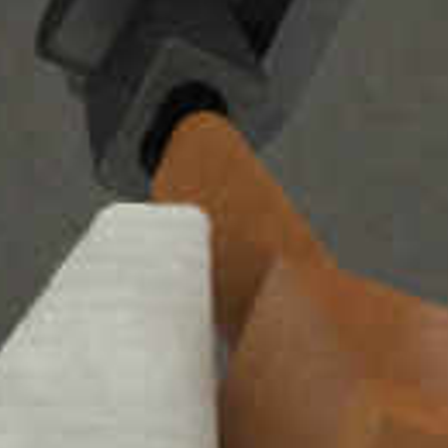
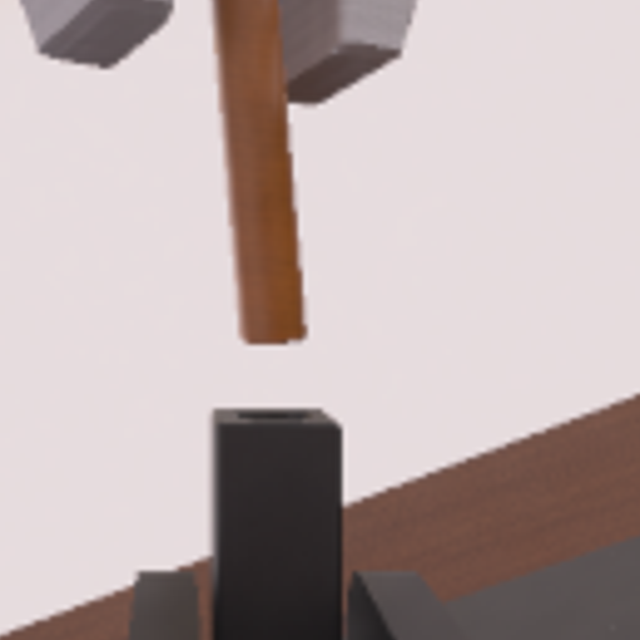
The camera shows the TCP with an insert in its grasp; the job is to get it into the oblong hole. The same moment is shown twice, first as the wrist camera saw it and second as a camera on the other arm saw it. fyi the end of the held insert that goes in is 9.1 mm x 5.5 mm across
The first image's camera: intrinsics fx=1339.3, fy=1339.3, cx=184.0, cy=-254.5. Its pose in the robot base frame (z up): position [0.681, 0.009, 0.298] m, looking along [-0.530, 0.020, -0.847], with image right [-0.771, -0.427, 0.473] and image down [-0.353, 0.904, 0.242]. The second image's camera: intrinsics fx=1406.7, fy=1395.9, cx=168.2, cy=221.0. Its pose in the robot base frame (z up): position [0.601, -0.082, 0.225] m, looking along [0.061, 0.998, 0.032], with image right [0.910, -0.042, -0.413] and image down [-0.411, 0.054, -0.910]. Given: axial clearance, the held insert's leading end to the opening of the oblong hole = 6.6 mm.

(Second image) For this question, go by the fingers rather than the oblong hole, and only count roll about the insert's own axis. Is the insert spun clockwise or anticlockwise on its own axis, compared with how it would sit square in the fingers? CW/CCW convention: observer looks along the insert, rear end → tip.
Clockwise

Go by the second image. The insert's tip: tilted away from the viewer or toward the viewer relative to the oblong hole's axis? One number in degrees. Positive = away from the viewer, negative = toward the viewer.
4

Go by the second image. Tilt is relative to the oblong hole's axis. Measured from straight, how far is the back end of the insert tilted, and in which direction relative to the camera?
4°, toward the camera

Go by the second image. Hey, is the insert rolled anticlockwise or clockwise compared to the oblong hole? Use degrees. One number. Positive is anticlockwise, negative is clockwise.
4

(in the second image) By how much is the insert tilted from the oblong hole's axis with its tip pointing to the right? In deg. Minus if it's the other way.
5

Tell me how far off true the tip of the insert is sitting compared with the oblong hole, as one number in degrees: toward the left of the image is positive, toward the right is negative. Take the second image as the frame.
-5°

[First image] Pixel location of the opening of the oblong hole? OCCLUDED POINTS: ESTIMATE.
[185, 136]

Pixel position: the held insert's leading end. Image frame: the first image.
[193, 165]

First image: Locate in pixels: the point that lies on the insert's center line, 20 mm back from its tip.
[262, 277]

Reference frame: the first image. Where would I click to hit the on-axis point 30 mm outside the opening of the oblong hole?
[240, 308]

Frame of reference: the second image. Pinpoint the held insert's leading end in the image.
[272, 339]

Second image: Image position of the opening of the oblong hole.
[272, 414]

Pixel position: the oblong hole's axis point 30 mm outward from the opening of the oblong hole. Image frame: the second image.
[271, 74]

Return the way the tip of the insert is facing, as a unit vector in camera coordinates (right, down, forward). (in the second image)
[0.09, 1.00, 0.01]

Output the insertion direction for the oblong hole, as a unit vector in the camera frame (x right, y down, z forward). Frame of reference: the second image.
[0.00, 1.00, -0.05]

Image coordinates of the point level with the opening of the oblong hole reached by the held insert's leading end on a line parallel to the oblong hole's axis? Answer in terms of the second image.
[273, 414]

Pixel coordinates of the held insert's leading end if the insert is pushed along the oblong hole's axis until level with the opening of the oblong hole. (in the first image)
[184, 136]
